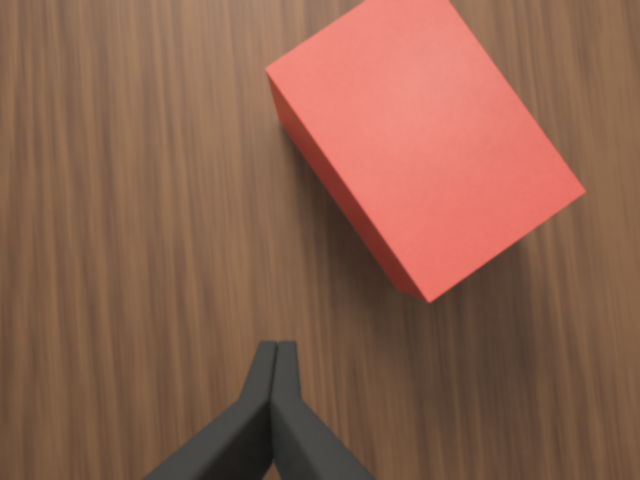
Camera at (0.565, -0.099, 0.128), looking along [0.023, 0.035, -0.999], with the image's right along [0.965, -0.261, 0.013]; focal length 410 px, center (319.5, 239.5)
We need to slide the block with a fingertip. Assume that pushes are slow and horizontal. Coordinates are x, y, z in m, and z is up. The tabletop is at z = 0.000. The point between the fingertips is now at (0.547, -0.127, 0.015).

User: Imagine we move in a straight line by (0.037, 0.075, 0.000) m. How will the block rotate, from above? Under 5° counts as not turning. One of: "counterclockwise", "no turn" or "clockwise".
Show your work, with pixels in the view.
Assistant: The push goes from (279, 371) to (339, 76).
In the view, it goes mostly up.
The center of mass is at (407, 150).
The push's line passes left of the center of mass.
Pushing up, left of the center of mass, turns it clockwise.
Answer: clockwise
